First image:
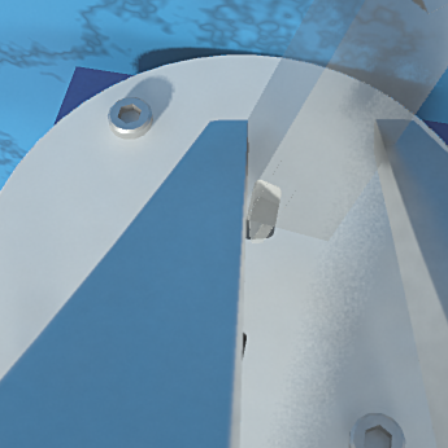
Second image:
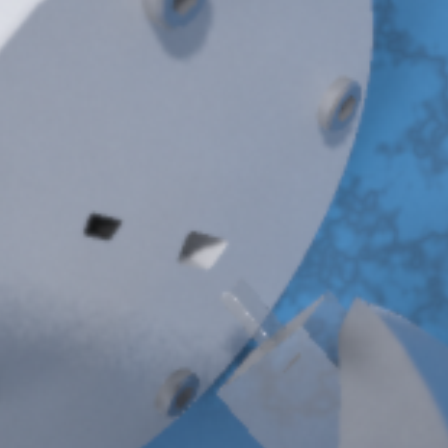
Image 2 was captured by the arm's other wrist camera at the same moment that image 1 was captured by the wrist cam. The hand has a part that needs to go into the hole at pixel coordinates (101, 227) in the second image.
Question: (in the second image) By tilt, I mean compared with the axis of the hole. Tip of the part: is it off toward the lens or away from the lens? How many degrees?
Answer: Toward the lens, 26°
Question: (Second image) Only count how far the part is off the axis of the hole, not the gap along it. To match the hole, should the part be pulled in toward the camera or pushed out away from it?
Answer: Pulled in
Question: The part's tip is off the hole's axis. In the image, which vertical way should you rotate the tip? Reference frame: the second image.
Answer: Down
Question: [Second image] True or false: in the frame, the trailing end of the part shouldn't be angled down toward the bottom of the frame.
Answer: True
